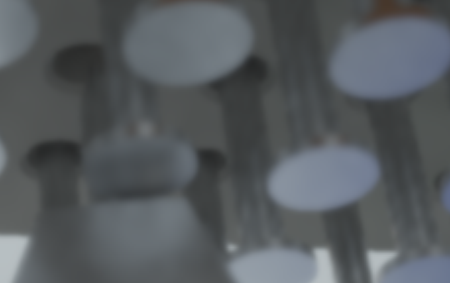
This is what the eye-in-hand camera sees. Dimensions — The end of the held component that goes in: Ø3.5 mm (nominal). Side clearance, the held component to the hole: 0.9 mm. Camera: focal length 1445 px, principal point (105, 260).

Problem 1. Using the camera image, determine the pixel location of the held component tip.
(94, 65)
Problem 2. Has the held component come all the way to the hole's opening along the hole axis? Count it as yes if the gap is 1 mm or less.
Yes
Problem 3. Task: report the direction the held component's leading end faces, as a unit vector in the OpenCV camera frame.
[-0.09, -0.79, 0.60]
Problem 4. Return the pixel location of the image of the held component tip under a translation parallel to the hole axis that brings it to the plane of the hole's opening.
(94, 63)
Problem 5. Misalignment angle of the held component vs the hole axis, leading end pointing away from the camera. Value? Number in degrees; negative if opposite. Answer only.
6
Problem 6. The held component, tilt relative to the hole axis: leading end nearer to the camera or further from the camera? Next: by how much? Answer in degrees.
6 deg further
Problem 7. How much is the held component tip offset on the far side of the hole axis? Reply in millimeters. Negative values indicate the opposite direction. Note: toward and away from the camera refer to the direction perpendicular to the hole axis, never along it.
-0.7
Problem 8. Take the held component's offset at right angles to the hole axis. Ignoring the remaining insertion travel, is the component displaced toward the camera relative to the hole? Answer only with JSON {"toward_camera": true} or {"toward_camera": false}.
{"toward_camera": true}
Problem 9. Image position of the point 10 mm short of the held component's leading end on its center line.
(106, 158)
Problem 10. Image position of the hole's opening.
(84, 69)
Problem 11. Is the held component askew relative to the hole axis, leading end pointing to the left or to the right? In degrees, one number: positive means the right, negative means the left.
-1
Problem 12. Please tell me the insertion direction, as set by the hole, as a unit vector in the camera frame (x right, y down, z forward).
[-0.08, -0.85, 0.52]
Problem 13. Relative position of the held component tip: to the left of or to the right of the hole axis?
Right
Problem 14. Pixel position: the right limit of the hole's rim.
(117, 67)
